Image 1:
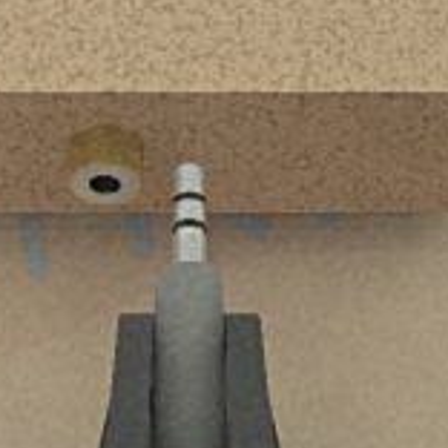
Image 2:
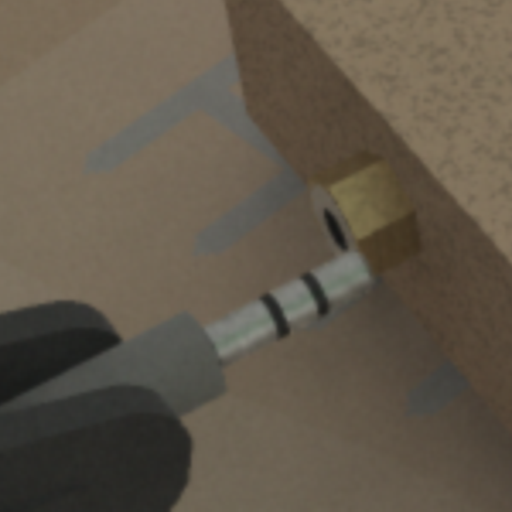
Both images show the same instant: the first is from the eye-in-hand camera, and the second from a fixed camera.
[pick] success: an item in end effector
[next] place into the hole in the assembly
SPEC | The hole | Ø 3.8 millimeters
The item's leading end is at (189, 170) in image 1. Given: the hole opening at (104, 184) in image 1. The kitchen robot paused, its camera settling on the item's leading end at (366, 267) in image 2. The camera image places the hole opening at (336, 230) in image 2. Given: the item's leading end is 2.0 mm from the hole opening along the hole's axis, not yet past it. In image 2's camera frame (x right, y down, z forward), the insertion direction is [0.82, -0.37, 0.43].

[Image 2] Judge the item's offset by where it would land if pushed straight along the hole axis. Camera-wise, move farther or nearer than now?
Farther
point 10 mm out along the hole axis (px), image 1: (100, 257)
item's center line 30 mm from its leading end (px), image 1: (189, 427)
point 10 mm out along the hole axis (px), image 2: (225, 286)
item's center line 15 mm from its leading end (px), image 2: (192, 358)
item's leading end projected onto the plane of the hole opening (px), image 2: (388, 256)
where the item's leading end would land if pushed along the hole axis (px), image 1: (189, 155)
